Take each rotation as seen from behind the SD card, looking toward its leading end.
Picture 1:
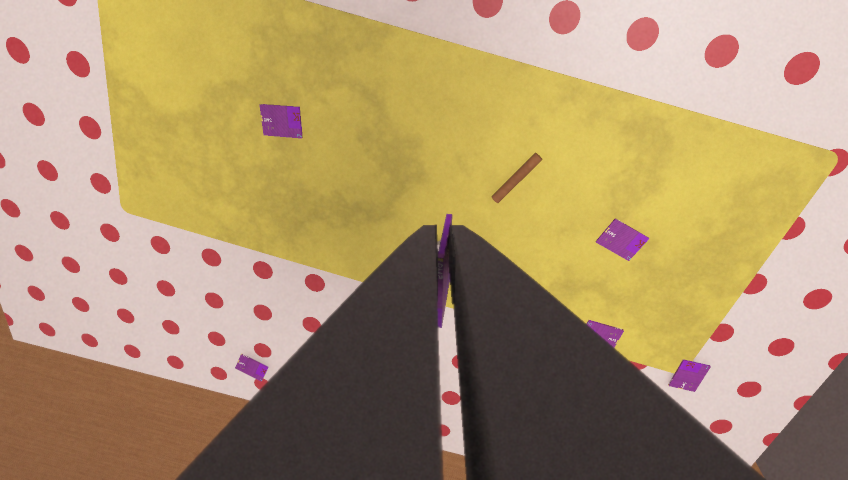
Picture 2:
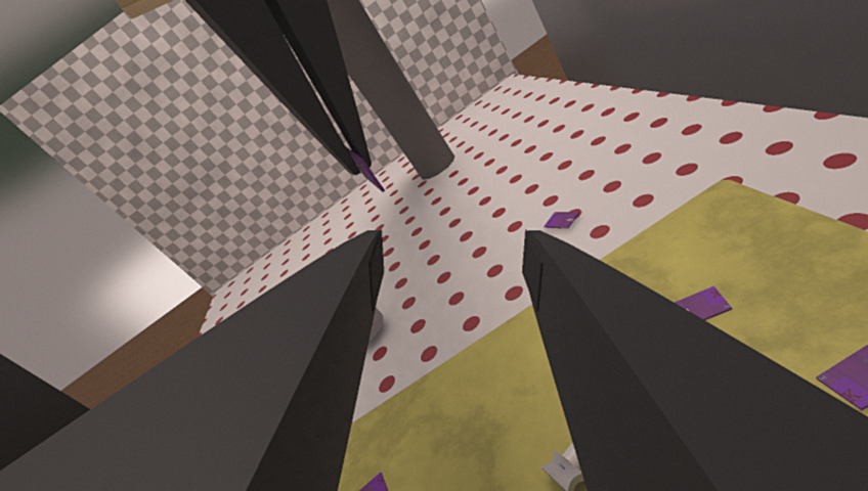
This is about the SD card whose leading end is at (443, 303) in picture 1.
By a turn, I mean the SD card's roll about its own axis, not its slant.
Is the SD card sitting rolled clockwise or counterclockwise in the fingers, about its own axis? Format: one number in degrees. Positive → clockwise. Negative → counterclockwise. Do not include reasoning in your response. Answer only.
9

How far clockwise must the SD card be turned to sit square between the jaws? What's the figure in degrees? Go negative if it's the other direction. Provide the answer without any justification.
-9
